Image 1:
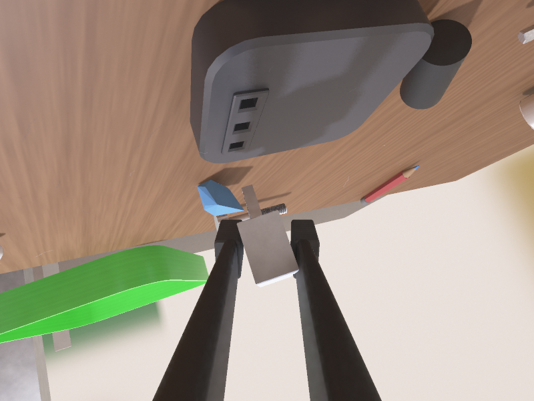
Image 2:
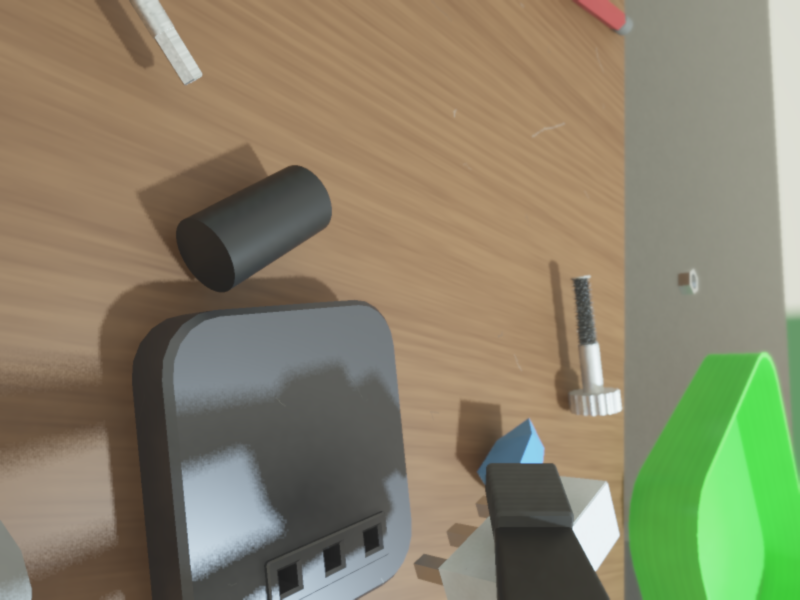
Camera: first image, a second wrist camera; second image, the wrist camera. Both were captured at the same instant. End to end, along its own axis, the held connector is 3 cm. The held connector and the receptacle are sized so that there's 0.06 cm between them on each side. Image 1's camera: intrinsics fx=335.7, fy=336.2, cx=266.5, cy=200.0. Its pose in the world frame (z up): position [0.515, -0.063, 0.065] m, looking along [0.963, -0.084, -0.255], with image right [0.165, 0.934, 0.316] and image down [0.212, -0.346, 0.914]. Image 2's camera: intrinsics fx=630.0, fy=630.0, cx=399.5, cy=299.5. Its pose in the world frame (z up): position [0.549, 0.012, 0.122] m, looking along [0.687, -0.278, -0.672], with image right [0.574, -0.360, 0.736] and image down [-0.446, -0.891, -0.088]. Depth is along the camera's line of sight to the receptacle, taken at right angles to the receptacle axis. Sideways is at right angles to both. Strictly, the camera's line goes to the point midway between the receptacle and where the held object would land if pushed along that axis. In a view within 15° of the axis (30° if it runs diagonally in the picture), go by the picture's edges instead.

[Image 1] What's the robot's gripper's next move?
Roll the held connector 13.9 degrees clockwise, as seen from its tail end. Shift the held connector 5 mm right and 21 mm towards the camera. Then push it straight in.
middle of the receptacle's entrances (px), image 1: x=242, y=128
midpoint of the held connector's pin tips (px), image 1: x=249, y=197
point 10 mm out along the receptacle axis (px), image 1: x=252, y=156
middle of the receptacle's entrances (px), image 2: x=334, y=558
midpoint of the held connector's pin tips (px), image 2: x=452, y=534
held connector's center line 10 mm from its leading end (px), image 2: x=489, y=541
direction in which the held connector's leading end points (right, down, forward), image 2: [-0.74, 0.09, 0.67]
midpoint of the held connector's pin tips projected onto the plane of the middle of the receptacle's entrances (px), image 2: x=400, y=523
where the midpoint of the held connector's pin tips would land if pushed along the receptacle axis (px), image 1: x=236, y=158
